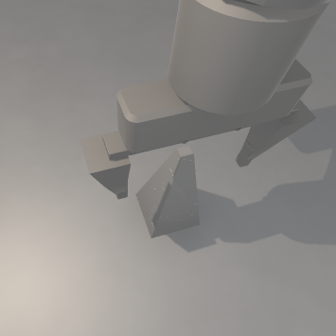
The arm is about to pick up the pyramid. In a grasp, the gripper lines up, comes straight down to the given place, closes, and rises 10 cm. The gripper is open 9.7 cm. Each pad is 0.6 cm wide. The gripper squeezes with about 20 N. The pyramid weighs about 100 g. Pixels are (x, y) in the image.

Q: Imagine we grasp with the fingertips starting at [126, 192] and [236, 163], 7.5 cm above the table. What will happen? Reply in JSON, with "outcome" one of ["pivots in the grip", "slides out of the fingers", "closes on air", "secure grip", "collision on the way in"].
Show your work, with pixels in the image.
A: Way in: clear.
The fingers overlap it by 1.9 cm from their tips.
Width at the pads: 1.9 cm
Once gripped, the pads press on it about 15° from head-on.
Weight: about 100 g
Center of mass: [170, 196], 0.8 cm horizontally from the middle of where it's gripped
The pads can hold that.
Answer: {"outcome": "secure grip"}
